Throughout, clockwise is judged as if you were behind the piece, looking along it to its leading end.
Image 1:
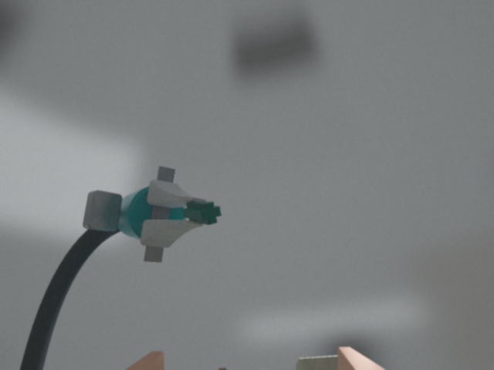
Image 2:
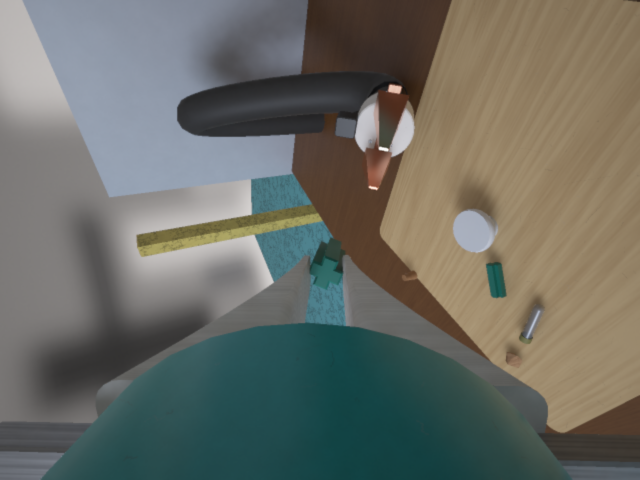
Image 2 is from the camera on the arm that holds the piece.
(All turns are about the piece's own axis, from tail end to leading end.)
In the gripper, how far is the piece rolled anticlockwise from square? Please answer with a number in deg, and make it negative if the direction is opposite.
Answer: -22
